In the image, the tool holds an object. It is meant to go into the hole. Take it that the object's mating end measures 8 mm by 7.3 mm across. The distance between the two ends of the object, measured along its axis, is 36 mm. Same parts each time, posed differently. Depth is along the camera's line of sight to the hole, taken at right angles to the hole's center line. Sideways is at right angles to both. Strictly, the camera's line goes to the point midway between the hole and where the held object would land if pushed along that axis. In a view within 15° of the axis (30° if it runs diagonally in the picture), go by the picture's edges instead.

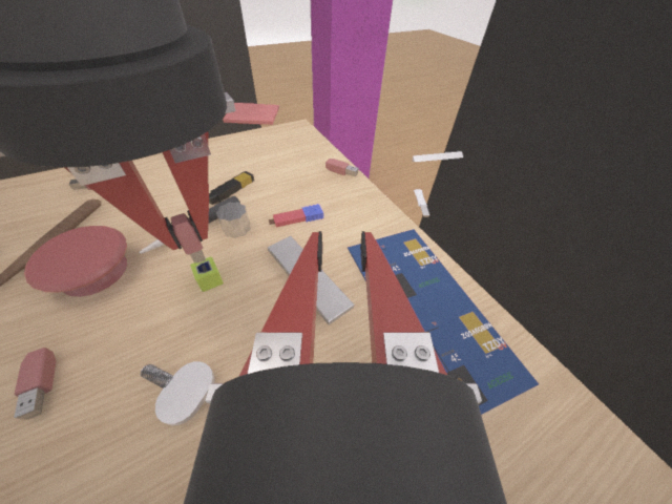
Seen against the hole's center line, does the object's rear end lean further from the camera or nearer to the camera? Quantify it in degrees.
0°
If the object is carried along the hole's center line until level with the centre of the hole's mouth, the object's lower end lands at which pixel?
(203, 267)

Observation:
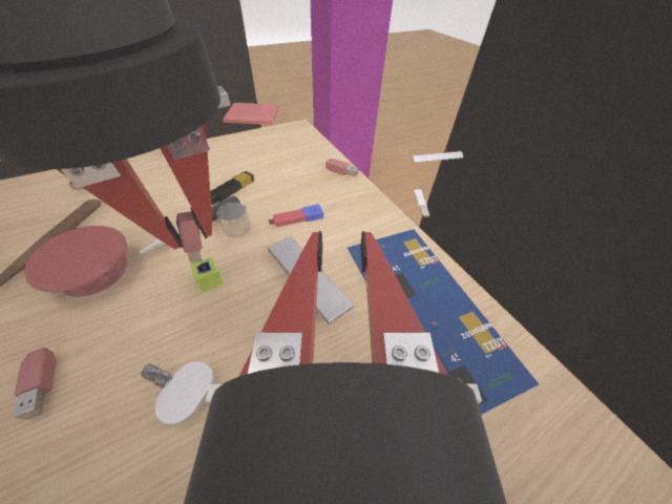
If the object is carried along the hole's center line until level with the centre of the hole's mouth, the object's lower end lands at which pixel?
(200, 269)

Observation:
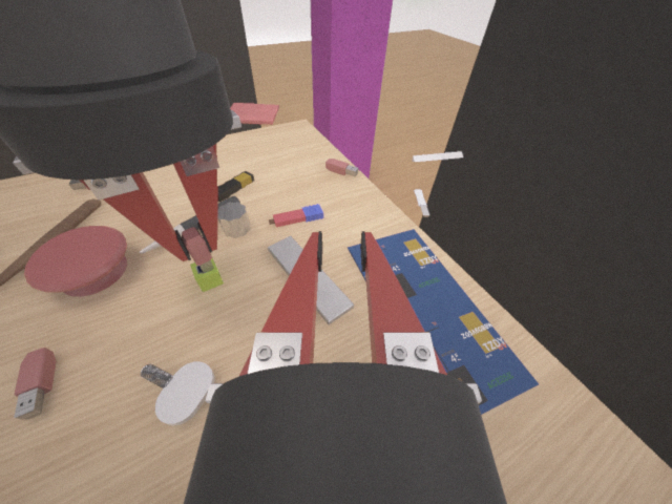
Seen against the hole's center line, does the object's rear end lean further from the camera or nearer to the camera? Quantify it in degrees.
4° nearer
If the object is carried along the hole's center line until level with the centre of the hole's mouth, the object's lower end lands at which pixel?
(207, 267)
